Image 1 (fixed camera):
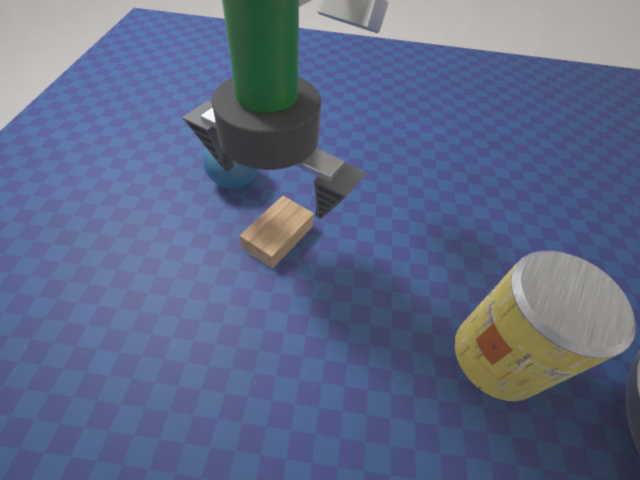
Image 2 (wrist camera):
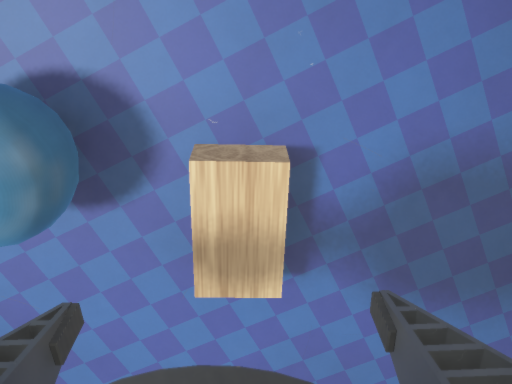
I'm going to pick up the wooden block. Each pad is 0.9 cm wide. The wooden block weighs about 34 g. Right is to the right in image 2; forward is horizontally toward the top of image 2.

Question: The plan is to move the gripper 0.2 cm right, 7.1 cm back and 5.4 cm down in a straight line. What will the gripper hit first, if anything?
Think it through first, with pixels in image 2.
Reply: Path of the gripper's tip: [226, 306] to [238, 345]
Height above the table: 6.6 cm to 1.2 cm
Nothing is in the way.
Answer: Nothing
